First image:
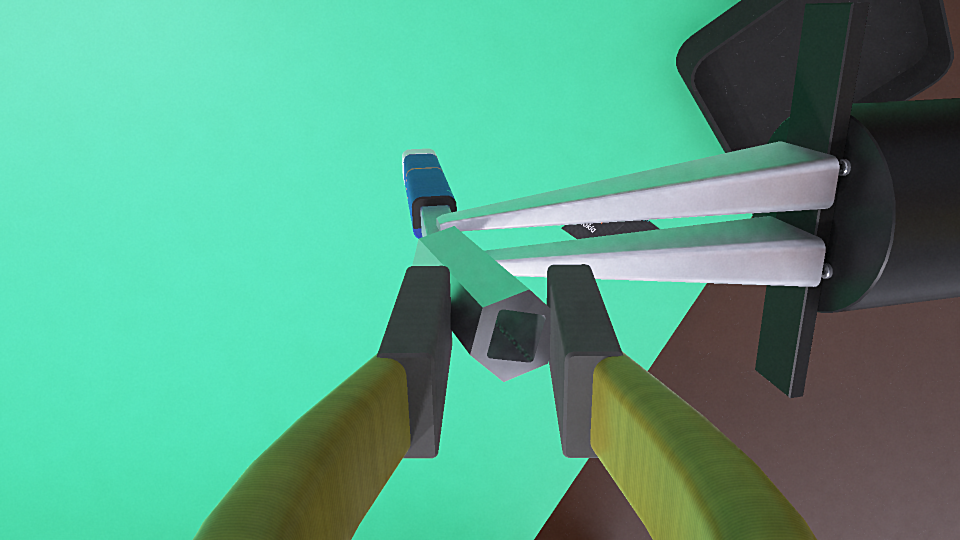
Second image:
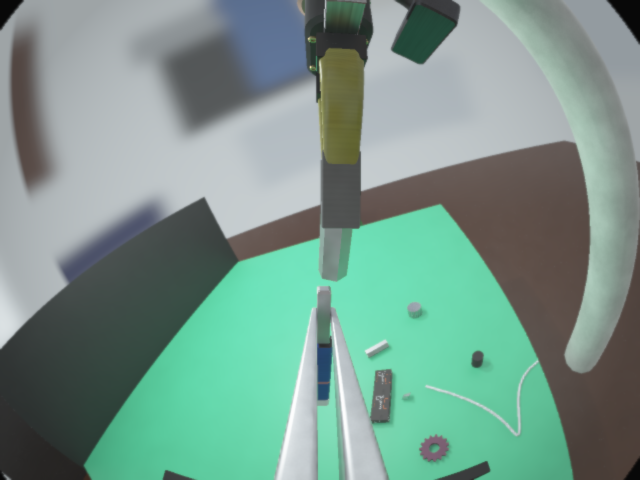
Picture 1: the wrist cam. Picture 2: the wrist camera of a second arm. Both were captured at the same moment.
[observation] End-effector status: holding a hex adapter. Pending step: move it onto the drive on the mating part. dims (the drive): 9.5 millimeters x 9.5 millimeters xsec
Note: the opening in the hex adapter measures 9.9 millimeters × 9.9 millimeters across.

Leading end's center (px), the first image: x=445, y=261
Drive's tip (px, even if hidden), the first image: x=449, y=266
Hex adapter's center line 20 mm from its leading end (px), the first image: x=469, y=287
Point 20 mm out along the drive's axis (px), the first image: x=457, y=295
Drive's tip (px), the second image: x=324, y=288
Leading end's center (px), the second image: x=332, y=273
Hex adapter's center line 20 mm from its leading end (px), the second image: x=334, y=246
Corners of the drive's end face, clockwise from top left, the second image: x=318, y=285, x=329, y=285, x=330, y=291, x=318, y=291
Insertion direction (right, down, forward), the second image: [0.00, 0.93, 0.37]
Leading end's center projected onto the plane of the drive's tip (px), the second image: x=331, y=286
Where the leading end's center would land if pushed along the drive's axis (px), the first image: x=441, y=248
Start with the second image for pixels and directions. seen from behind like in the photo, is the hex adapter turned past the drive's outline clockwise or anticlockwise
clockwise
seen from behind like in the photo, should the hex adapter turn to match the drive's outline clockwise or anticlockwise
anticlockwise
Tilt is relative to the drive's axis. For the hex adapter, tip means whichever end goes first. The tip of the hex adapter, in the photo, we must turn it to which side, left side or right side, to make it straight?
right
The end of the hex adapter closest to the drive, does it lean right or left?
It leans left.
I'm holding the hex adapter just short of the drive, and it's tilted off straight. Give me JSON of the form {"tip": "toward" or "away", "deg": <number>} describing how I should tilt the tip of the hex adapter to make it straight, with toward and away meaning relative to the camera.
{"tip": "toward", "deg": 11}
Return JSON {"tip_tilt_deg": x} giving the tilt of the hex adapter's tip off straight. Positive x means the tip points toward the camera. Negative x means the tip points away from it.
{"tip_tilt_deg": -11}
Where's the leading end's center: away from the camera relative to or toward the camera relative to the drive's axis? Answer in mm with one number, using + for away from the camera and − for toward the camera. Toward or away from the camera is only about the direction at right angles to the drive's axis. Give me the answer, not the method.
2.2
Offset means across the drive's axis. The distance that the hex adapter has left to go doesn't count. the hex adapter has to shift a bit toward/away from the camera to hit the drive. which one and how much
toward, 2.2 mm
